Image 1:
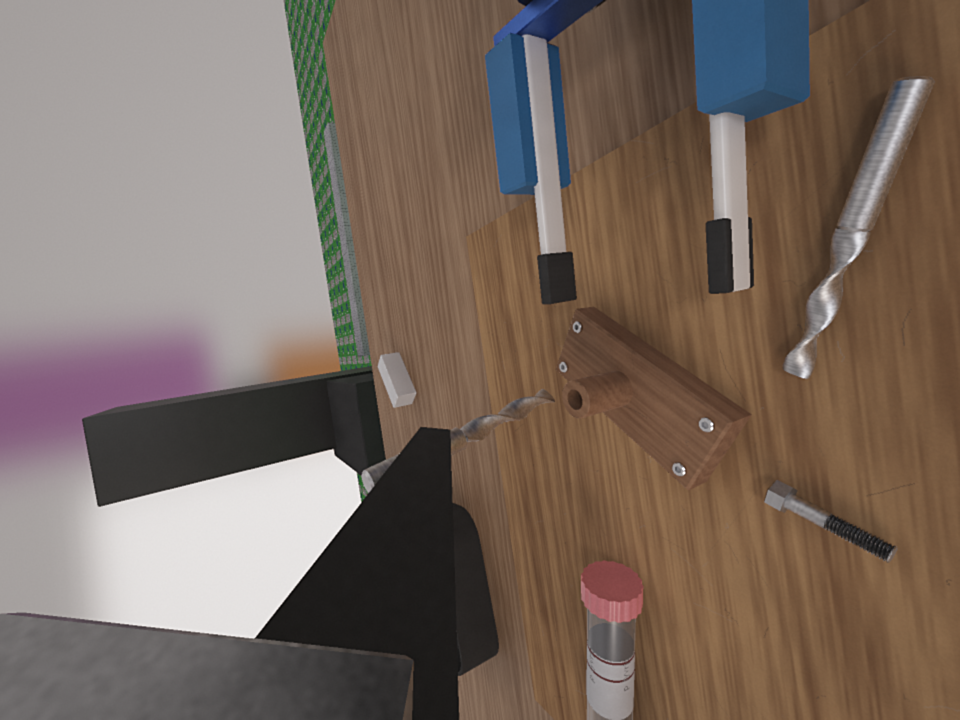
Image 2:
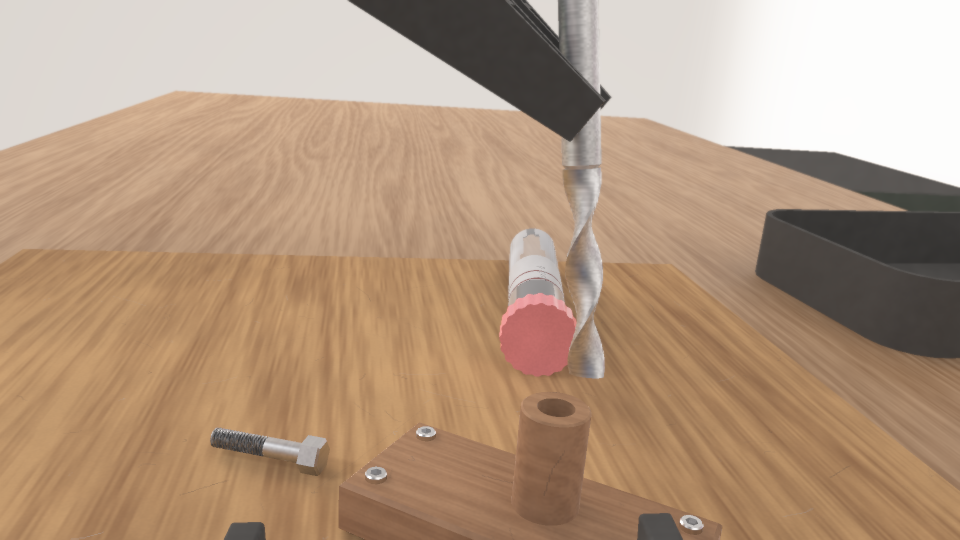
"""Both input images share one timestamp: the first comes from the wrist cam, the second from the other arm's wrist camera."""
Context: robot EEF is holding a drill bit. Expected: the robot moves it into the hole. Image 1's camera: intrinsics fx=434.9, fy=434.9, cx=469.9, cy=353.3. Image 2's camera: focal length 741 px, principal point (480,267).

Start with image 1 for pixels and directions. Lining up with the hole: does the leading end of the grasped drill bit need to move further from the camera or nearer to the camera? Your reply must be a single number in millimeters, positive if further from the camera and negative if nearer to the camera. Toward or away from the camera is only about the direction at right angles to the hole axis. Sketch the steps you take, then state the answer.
Image 1: leading end at (547,395), hole at (574,399)
Image 2: leading end at (586,374), hole at (556,407)
Let g be the gap along the axis, d the offset away from image 1's camera, and s the offset downward in image 1
s ≈ -3.7 mm
In image 1 it looks 8.7 mm out along the axis: 0.75 g + 0.66 d + 0.01 s = 8.7
In image 2 it looks 5.0 mm across the axis (right is positive): 0.88 d - 0.48 s = 5.0
Solving: g = 8.4 mm, d = 3.7 mm
So: -3.7

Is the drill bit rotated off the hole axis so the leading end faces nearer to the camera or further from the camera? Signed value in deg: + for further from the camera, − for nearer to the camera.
4

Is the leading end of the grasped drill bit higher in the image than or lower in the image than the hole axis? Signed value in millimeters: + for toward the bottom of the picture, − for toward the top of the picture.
-3.7

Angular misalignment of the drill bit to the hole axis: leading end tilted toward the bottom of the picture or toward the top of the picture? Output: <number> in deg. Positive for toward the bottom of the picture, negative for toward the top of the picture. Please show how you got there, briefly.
Leading end at (547,395)
50 mm back along its center line: (432,451)
If it were straight, that would be at (420,427)
The difference has a component of 26.7 px toward the bottom of the picture
At about 3.4 px/mm, that's 26.7 / 3.4 = 7.9 mm
Its tail end leans asin(7.9 / 50) = 9° that way, so its leading end points toward the top of the picture
So: -9
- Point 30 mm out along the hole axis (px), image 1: (506,417)
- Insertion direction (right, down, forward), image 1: [0.86, -0.14, 0.49]
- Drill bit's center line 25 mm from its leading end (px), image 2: (583,245)
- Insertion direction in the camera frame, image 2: [-0.07, 0.95, 0.30]
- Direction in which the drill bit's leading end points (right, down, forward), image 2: [0.05, 0.98, 0.18]
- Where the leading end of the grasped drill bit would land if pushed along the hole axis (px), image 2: (581,414)
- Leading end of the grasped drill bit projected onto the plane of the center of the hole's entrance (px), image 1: (565,391)
